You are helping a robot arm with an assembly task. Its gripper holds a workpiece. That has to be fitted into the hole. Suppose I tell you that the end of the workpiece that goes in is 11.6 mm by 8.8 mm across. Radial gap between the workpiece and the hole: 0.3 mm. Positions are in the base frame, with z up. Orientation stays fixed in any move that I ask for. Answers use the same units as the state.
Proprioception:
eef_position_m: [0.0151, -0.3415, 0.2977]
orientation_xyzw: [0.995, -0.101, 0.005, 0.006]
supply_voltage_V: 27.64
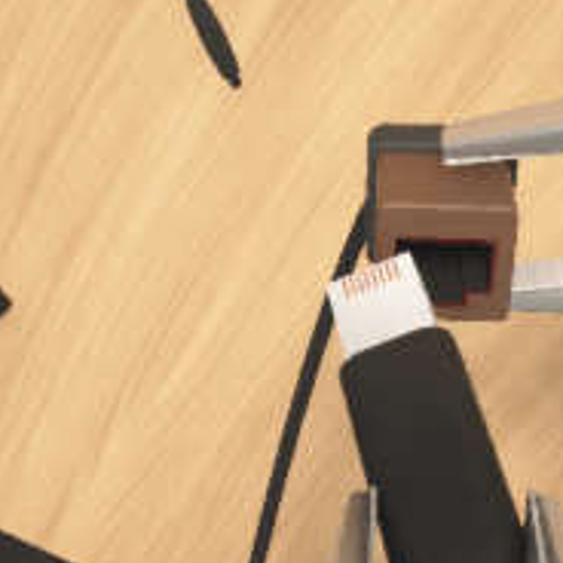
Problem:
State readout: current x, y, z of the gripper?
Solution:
[0.0151, -0.3415, 0.2977]

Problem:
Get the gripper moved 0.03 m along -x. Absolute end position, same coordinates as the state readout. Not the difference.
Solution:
[-0.0149, -0.3415, 0.2977]
